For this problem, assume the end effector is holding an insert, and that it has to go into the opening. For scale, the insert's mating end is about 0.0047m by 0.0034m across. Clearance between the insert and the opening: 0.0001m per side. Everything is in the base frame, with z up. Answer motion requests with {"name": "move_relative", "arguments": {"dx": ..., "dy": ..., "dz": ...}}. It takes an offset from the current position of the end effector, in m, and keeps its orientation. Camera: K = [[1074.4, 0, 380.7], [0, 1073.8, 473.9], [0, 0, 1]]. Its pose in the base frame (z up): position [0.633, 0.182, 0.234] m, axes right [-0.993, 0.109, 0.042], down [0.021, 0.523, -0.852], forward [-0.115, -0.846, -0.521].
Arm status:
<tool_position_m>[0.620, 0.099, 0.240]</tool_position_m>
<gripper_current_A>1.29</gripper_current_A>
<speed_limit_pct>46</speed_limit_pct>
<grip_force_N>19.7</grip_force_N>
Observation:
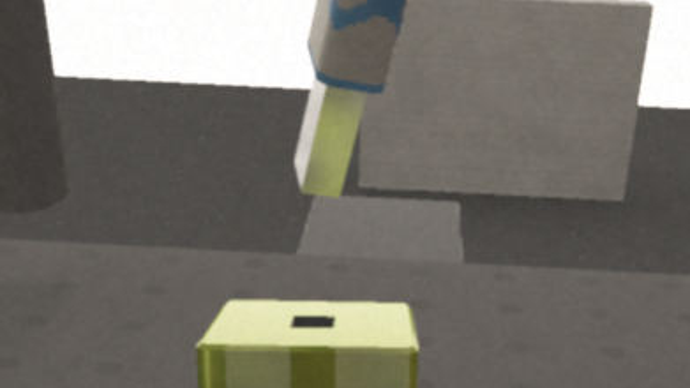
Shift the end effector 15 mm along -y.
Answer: {"name": "move_relative", "arguments": {"dx": 0.000, "dy": -0.015, "dz": 0.000}}
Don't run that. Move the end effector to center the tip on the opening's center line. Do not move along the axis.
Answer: {"name": "move_relative", "arguments": {"dx": 0.001, "dy": 0.005, "dz": 0.001}}
